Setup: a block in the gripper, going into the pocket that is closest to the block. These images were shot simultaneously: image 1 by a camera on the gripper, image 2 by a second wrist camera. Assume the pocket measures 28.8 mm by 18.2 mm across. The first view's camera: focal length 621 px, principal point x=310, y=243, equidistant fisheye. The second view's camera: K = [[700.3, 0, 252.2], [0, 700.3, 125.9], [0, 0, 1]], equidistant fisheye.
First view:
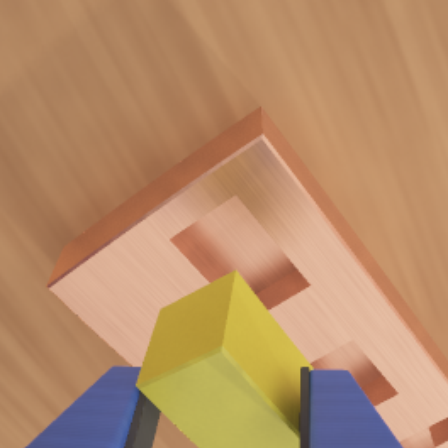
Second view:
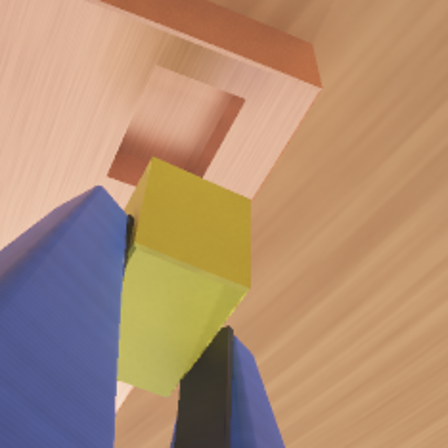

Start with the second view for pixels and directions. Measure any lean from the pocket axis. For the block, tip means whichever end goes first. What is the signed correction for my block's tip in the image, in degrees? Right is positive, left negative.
-3°
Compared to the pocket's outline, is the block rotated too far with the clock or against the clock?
with
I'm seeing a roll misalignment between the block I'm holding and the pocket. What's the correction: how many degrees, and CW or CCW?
3° CCW
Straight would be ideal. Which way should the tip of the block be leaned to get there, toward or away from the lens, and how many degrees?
Toward the lens, 5°
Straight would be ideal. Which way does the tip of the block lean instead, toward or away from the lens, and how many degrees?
Away from the lens, 5°
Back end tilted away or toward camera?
toward
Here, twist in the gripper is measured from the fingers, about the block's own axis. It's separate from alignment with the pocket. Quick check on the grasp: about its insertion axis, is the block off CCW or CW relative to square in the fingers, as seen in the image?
CCW
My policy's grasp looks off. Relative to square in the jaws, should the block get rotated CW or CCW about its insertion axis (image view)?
CW
